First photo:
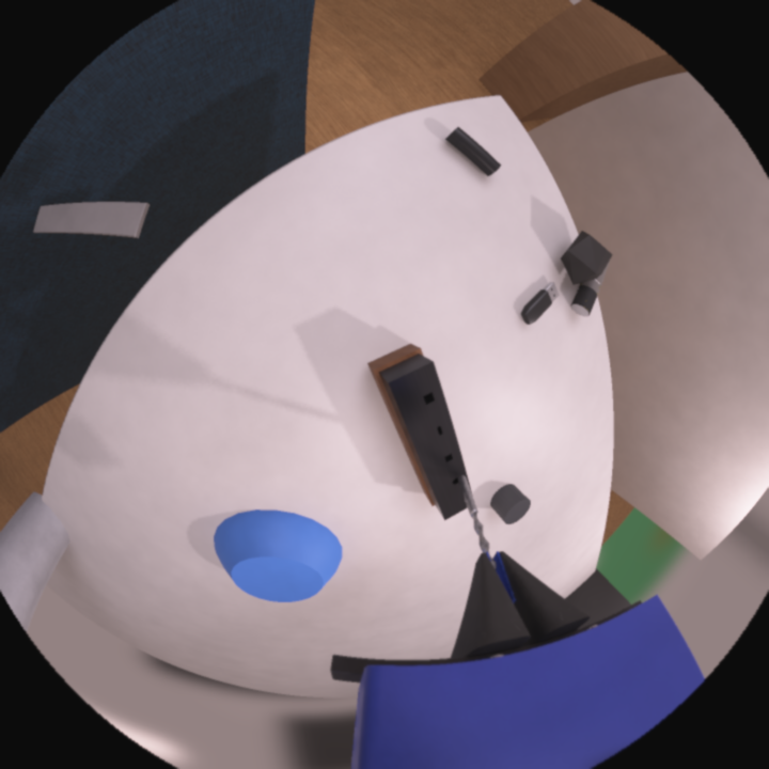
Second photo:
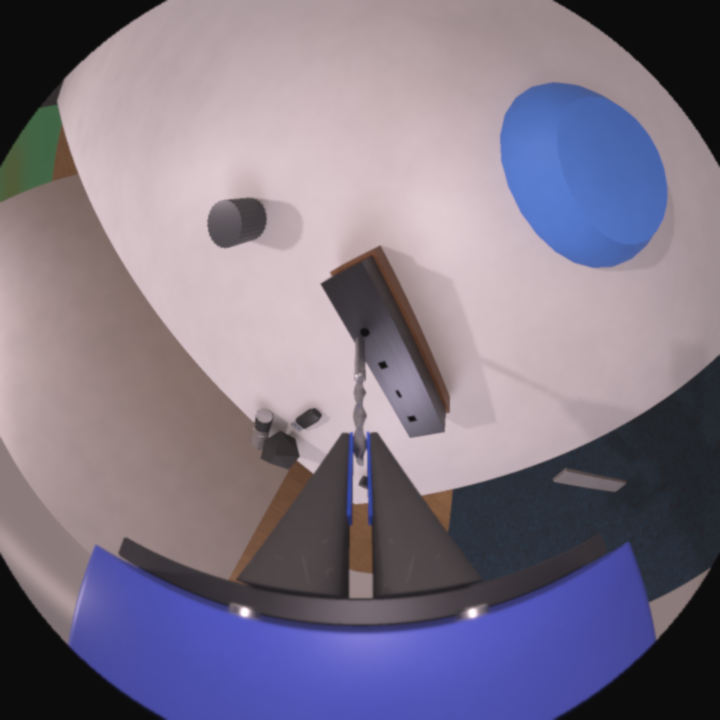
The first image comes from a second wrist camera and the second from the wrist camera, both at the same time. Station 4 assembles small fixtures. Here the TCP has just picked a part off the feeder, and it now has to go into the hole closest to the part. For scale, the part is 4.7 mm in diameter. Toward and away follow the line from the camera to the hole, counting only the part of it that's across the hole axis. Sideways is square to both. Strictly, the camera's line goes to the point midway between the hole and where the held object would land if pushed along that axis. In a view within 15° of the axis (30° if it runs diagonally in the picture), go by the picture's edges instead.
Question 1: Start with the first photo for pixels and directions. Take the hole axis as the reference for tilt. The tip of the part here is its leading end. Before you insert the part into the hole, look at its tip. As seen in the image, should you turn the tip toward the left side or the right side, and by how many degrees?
The left side, 13 degrees
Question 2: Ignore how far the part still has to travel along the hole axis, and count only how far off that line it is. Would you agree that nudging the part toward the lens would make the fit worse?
Yes
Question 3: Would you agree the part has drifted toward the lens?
Yes
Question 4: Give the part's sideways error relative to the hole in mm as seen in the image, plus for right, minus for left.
+3.9 mm
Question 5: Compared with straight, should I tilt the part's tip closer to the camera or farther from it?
Closer to the camera.
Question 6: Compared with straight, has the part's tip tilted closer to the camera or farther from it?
Farther from the camera.
